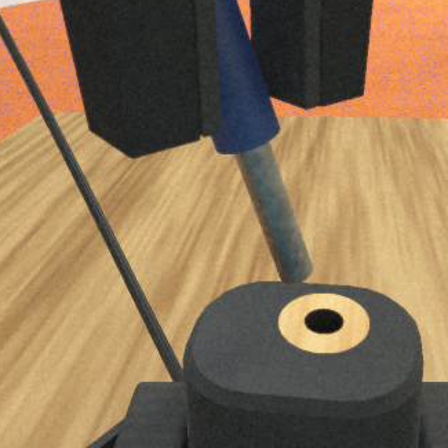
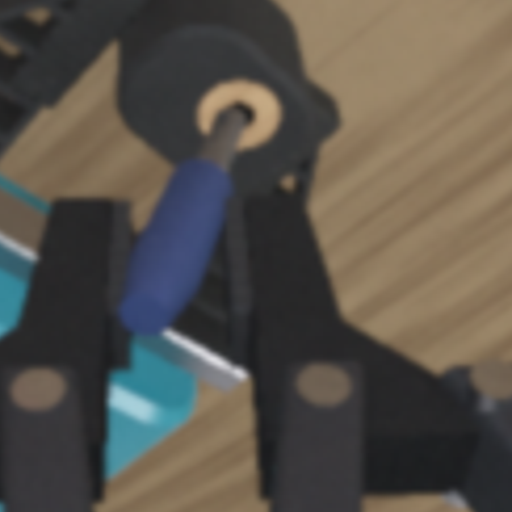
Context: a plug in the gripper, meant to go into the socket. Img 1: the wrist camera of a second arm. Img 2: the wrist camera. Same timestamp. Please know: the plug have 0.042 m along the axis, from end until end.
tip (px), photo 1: (298, 276)
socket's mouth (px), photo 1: (324, 321)
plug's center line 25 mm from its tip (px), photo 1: (226, 77)
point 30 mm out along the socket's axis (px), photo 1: (326, 69)
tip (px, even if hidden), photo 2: (231, 119)
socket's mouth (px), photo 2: (239, 115)
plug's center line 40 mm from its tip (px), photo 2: (151, 301)
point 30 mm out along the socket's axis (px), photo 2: (255, 276)
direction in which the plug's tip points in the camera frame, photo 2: [0.28, -0.52, 0.81]
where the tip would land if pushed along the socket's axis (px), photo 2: (228, 96)
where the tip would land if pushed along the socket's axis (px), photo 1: (298, 313)

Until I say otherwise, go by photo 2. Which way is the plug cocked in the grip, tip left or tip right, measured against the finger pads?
right

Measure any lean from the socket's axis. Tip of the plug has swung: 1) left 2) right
2

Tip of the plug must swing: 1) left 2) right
1

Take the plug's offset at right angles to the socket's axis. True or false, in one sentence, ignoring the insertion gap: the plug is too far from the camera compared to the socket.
False, it is not too far from the camera.

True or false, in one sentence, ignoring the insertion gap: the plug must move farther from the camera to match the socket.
True, it must move farther from the camera.

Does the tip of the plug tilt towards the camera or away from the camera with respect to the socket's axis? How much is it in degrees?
away, 11.3°
